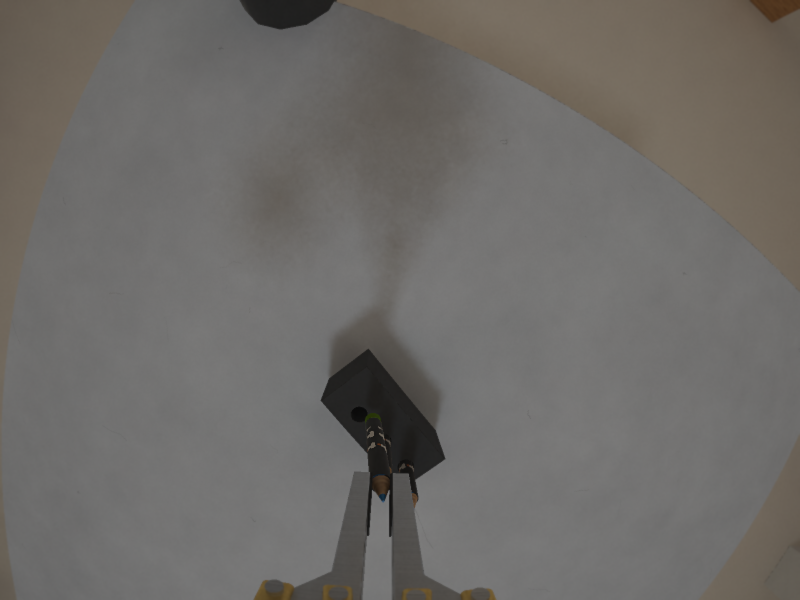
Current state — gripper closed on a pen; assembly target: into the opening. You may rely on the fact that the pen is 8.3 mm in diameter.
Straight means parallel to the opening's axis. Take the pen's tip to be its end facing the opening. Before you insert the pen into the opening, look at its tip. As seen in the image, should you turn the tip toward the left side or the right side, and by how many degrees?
The right side, 2 degrees
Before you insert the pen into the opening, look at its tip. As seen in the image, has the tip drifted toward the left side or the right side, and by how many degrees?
The left side, 2 degrees
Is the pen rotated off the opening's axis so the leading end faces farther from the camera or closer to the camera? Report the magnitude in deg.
3° farther
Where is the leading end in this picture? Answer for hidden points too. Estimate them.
(372, 419)
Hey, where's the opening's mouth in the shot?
(359, 414)
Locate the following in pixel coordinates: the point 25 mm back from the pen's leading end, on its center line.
(375, 436)
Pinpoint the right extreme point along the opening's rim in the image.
(367, 415)
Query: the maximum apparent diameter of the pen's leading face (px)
12
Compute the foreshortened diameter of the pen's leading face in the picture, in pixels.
11
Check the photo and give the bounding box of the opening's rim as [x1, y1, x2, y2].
[350, 406, 367, 422]
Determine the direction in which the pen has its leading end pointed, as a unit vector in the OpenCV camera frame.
[-0.10, -0.05, 0.99]
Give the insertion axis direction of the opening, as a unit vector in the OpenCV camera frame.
[-0.05, -0.10, 0.99]
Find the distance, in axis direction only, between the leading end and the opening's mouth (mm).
9.1
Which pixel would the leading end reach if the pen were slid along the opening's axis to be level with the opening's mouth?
(373, 413)
